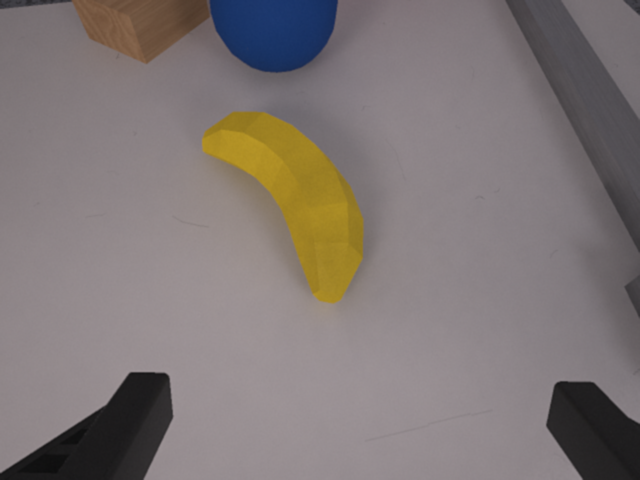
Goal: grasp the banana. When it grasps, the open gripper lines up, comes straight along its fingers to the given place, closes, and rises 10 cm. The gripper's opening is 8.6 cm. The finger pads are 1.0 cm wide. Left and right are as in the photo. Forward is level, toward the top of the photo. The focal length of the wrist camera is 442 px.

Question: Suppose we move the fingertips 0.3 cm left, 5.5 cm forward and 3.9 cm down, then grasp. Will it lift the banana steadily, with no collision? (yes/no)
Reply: no

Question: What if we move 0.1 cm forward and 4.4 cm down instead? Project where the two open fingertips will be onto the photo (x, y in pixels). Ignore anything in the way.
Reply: (212, 428) and (486, 434)

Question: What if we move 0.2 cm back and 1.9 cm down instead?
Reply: (190, 420) and (518, 427)

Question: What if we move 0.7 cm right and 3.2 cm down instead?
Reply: (225, 423) and (522, 430)

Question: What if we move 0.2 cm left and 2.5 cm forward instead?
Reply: (181, 297) and (514, 305)

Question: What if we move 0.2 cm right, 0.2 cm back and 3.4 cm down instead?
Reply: (209, 432) and (504, 439)

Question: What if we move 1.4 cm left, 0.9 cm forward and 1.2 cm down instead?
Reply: (135, 373) and (464, 380)

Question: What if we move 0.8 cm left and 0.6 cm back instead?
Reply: (133, 422) and (522, 430)
